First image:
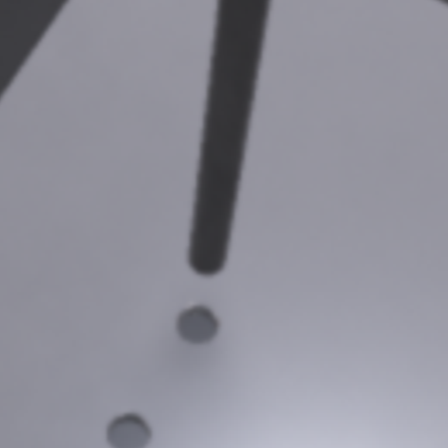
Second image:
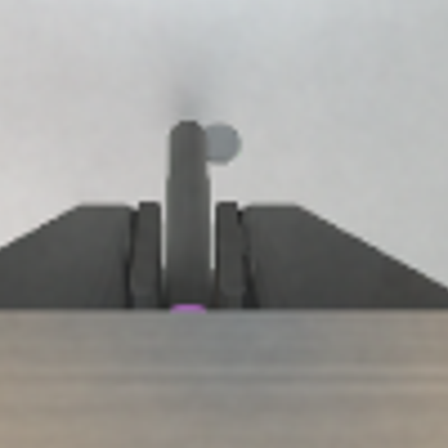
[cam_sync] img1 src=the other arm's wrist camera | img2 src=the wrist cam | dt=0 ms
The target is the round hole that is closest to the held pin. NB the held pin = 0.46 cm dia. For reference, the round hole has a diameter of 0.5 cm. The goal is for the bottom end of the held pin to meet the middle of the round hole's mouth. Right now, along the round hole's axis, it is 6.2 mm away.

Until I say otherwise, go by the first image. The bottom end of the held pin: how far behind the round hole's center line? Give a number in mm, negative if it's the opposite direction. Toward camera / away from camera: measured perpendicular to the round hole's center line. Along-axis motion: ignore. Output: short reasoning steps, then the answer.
The first image: tip at (206, 260), round hole at (197, 323)
The second image: tip at (188, 137), round hole at (219, 144)
Let g be the gap along the axis, d the offset away from the first image's camera, and s the offset to the right in the first image
s ≈ 0.0 mm
In the first image it looks 7.1 mm out along the axis: 0.5 g + 0.87 d = 7.1
In the second image it looks -1.1 mm out along the axis: 0.25 g - 0.58 d - 0.78 s = -1.1
Solving: g = 6.2 mm, d = 4.6 mm
Answer: 4.6
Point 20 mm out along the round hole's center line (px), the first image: (211, 224)
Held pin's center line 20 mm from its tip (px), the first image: (222, 148)
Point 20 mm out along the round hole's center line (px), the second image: (223, 188)
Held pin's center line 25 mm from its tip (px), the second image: (188, 195)
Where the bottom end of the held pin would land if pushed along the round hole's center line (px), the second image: (188, 125)
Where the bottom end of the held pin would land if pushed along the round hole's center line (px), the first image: (202, 289)
